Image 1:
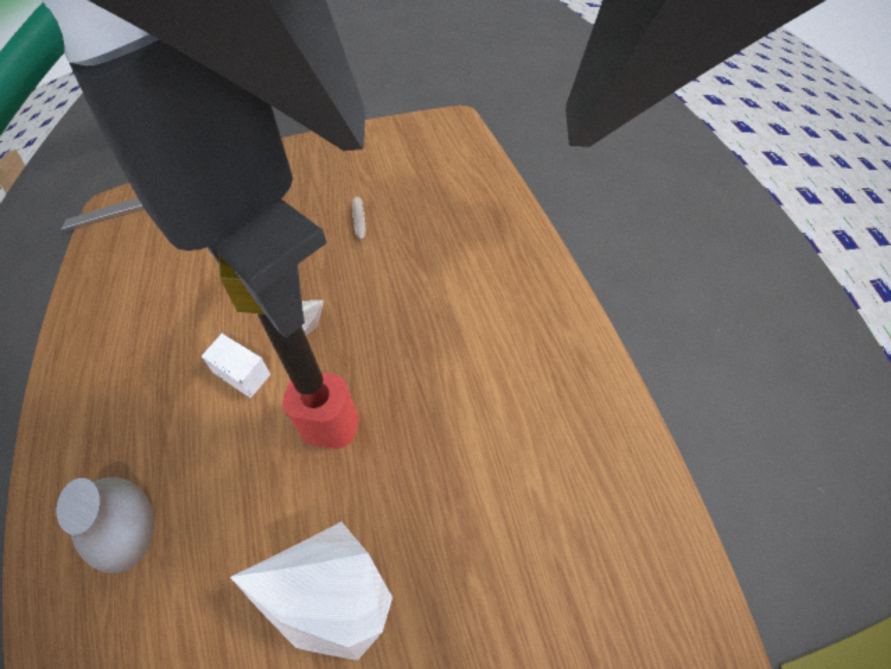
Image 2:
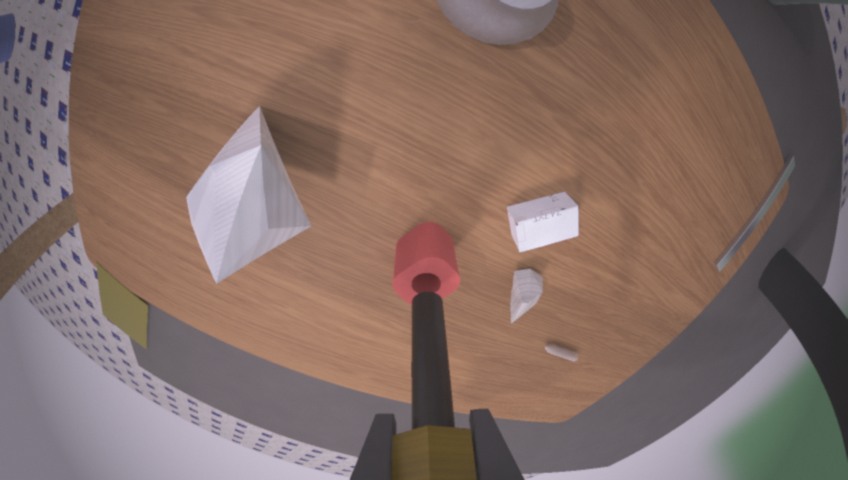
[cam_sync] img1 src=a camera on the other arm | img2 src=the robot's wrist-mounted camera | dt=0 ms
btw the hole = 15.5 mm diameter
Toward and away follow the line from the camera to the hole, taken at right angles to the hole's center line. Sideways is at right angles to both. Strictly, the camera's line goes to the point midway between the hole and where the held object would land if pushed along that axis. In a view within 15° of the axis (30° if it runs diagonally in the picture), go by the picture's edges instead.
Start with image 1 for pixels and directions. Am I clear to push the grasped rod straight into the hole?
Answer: Yes. It's lined up and straight, so push it straight in.
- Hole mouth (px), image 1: (315, 395)
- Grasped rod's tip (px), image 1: (308, 381)
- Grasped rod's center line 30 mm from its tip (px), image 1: (291, 346)
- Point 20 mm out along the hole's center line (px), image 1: (305, 374)
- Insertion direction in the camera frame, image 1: [0.02, 0.59, 0.81]
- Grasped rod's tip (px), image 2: (427, 302)
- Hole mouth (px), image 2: (426, 284)
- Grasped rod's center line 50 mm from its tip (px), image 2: (431, 394)
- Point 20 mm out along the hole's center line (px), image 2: (427, 312)
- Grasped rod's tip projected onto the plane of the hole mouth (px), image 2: (426, 284)
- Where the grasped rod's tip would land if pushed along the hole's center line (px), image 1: (315, 394)
